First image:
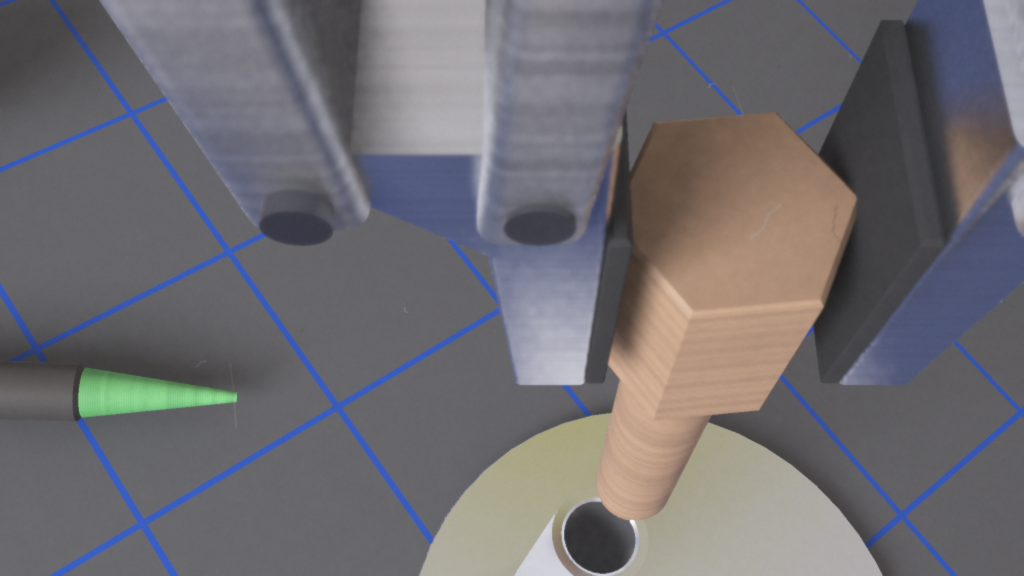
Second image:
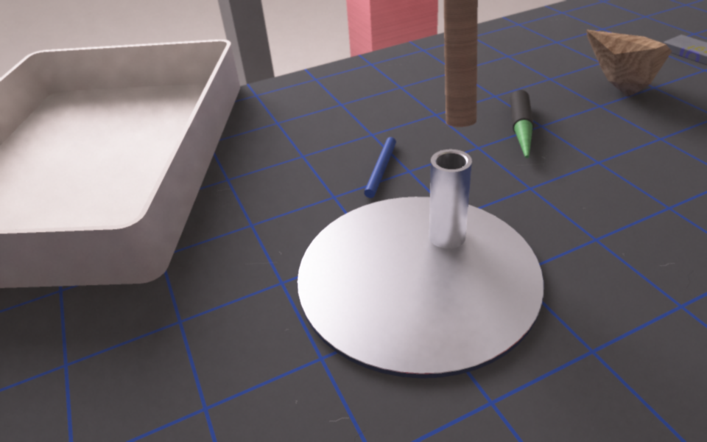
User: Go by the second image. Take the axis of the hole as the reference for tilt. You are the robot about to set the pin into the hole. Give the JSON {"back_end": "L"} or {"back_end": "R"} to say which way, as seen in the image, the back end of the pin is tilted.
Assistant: {"back_end": "L"}
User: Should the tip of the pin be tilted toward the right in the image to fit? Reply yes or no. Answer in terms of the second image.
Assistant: no
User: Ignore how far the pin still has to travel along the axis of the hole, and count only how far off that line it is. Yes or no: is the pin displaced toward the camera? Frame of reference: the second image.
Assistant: Yes
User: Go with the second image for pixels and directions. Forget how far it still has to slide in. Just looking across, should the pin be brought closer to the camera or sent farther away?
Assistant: farther away
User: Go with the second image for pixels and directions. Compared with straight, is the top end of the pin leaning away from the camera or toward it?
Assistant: Away
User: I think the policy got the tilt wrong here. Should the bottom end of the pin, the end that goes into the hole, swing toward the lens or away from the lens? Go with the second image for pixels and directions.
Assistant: away
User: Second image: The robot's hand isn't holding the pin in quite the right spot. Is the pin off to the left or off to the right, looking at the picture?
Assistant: It's off to the right.
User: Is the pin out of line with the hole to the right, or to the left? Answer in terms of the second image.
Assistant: right
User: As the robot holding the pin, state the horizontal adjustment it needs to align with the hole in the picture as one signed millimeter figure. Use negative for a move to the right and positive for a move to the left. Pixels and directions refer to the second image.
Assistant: +3.1 mm
